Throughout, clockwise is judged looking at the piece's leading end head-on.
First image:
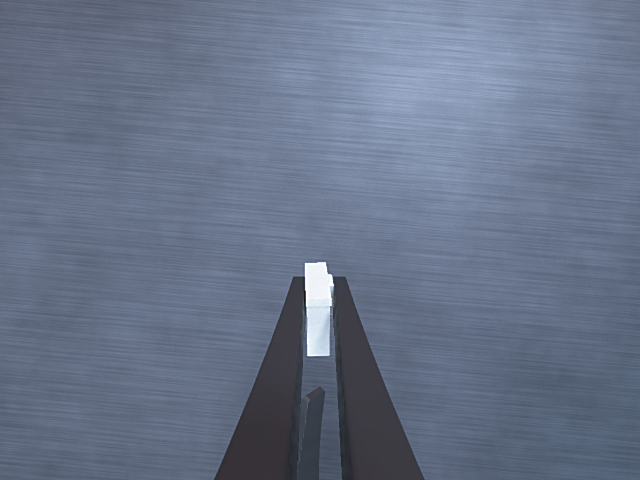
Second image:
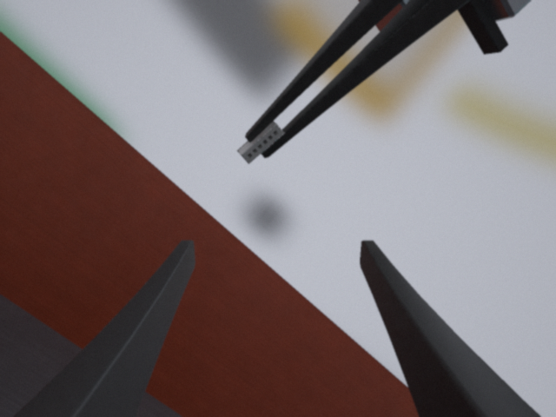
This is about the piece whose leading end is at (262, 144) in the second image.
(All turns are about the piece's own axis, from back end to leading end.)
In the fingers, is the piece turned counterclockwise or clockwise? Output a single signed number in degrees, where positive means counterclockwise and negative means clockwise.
-3
